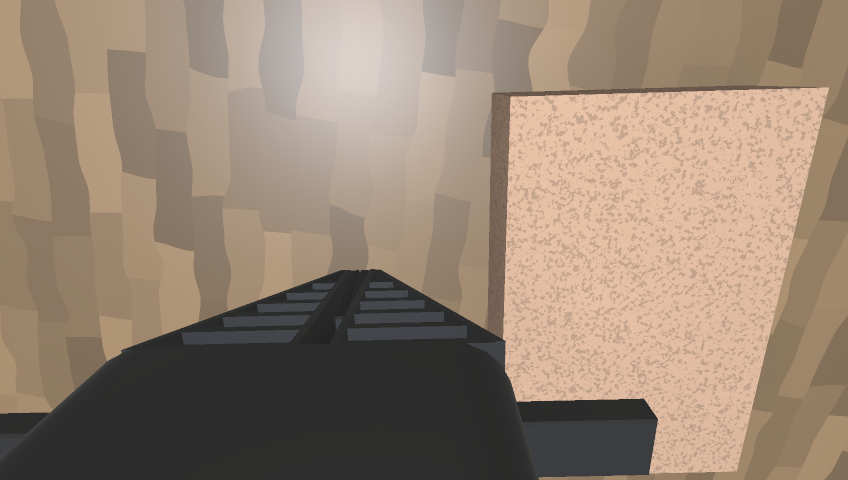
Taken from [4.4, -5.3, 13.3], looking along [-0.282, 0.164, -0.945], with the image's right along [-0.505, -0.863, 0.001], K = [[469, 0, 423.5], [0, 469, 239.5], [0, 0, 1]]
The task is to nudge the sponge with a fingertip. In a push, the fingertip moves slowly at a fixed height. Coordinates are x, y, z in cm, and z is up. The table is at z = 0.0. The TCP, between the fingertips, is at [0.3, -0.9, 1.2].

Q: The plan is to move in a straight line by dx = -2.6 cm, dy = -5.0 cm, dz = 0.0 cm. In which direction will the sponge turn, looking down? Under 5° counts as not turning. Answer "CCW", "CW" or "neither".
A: neither
